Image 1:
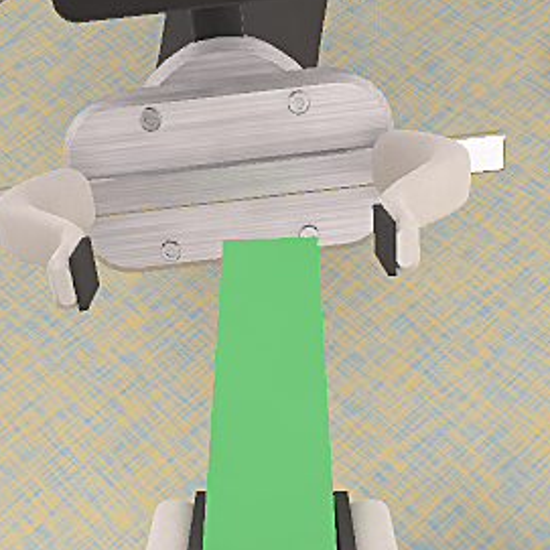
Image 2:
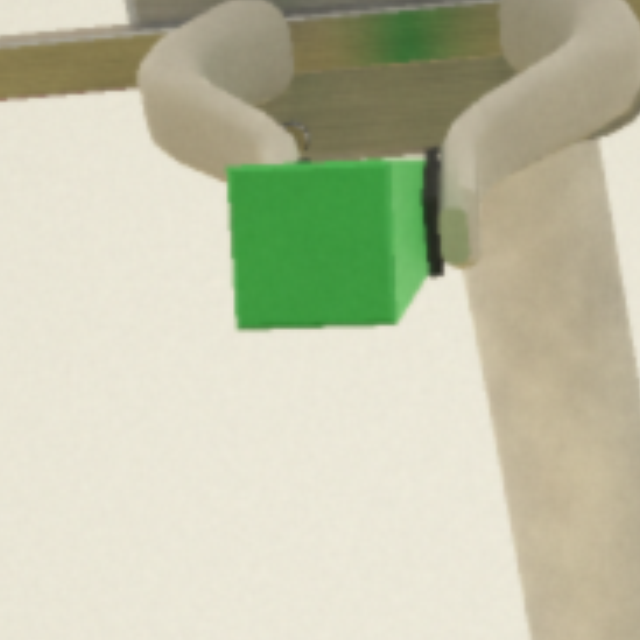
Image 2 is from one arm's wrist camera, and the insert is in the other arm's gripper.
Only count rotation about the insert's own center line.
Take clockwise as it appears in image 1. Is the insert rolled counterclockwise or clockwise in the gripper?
counterclockwise

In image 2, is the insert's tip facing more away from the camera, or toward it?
toward

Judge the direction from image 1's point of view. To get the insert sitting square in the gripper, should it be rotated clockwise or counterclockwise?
clockwise
